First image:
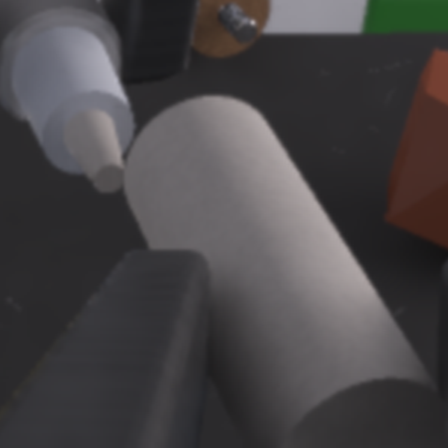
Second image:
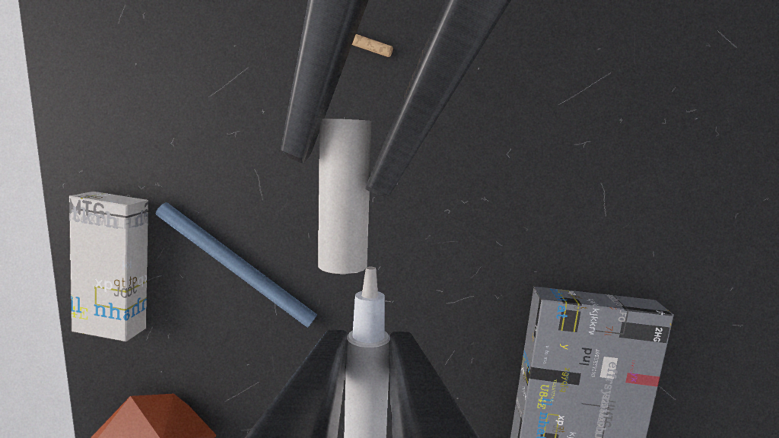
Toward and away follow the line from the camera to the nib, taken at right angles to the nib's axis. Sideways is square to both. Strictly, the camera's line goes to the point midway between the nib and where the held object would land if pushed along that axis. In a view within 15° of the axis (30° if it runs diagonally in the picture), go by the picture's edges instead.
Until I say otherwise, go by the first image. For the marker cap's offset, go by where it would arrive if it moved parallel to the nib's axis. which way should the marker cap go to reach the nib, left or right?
left
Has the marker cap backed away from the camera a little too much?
Yes
